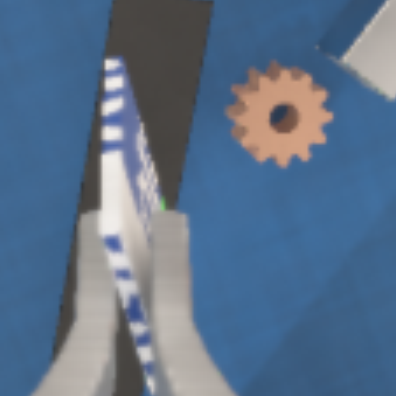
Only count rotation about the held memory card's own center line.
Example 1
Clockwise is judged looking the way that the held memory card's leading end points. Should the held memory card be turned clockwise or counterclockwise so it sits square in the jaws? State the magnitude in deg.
12.8° clockwise

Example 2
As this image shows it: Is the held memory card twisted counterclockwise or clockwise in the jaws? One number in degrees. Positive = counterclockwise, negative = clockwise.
+12.8

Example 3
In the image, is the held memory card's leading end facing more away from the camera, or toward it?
Away

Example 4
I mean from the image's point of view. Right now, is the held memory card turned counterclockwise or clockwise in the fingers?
Counterclockwise

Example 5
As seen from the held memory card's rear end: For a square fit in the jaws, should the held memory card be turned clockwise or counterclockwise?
Clockwise
